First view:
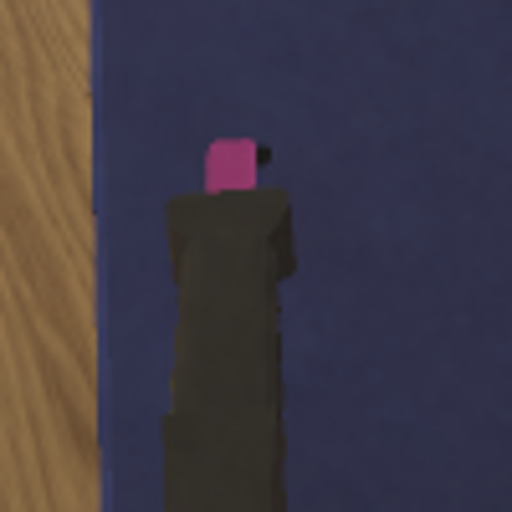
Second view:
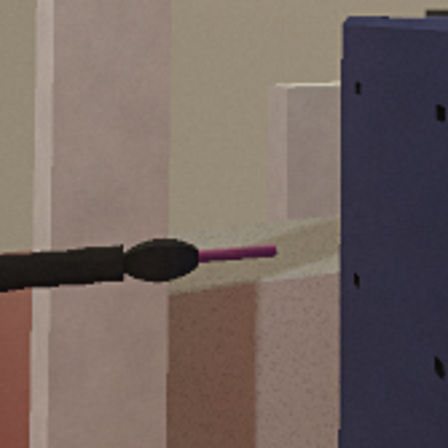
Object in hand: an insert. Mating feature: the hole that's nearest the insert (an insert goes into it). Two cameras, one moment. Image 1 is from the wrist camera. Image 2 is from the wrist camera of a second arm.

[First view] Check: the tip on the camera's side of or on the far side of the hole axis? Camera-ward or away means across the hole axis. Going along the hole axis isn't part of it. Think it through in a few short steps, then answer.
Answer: The first view: tip at (232, 149), hole at (248, 155)
The second view: tip at (275, 250), hole at (356, 281)
Let g be the gap along the axis, d the offset away from the first view's camera, and s the offset to the right in the first view
s ≈ -1.3 mm
In the first view it looks -0.5 mm out along the axis: 0.34 g + 0.94 d + 0.01 s = -0.5
In the second view it looks 11.2 mm out along the axis: 0.98 g + 0.04 d - 0.19 s = 11.2
Solving: g = 11.4 mm, d = -4.6 mm
Final answer: camera's side
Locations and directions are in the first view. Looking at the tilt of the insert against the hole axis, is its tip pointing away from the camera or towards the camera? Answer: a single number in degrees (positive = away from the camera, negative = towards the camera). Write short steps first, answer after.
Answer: If it were straight, the insert would be seen about 20° from end-on
It's seen about 22° from end-on
Its rear end leans 22 - 20 = 2° away from the camera, so its tip points towards the camera
Final answer: -2
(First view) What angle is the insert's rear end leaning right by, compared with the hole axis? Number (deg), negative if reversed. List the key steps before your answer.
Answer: Tip at (232, 149)
30 mm back along its center line: (228, 342)
If it were straight, that would be at (238, 326)
The difference has a component of 10.7 px left
At about 15.83 px/mm, that's 10.7 / 15.83 = 0.7 mm
Its rear end leans asin(0.7 / 30) = 1° that way, so its tip points right
Final answer: -1
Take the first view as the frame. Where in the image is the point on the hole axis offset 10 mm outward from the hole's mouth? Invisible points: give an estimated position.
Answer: (250, 200)
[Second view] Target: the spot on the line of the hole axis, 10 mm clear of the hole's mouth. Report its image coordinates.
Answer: (286, 285)
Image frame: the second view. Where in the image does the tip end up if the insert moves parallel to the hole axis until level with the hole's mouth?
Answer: (355, 245)
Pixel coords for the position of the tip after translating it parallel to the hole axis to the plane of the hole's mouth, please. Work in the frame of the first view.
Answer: (231, 102)
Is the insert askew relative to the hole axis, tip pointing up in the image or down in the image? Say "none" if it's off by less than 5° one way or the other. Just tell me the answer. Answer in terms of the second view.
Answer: none
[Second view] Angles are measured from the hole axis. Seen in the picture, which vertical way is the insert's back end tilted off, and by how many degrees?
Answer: Down, 2°
